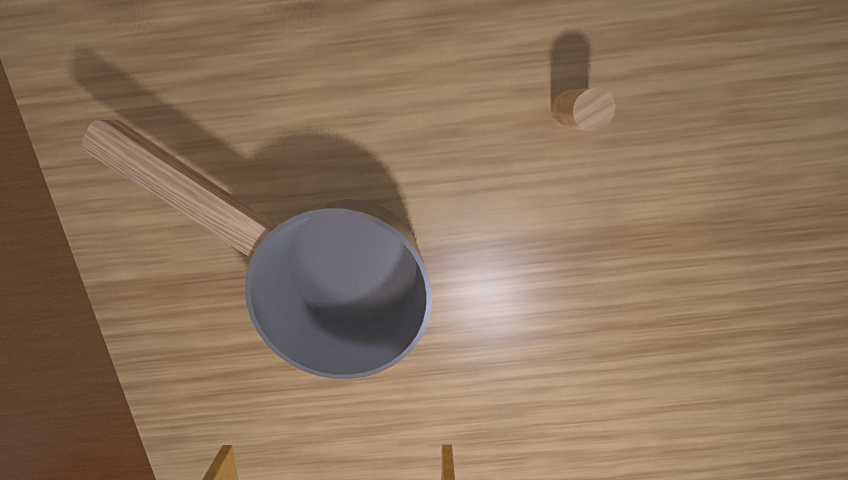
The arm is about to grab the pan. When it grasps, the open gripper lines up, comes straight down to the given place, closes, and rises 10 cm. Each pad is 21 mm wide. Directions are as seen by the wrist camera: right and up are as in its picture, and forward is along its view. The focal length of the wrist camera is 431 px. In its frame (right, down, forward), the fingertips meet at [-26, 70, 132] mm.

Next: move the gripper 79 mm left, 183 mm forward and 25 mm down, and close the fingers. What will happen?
The fingers miss it, and close on air.

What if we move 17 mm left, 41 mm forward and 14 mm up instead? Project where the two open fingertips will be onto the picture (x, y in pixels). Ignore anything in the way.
[239, 380] and [394, 379]

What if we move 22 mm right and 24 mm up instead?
[310, 392] and [513, 391]

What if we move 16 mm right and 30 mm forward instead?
[316, 428] and [481, 427]
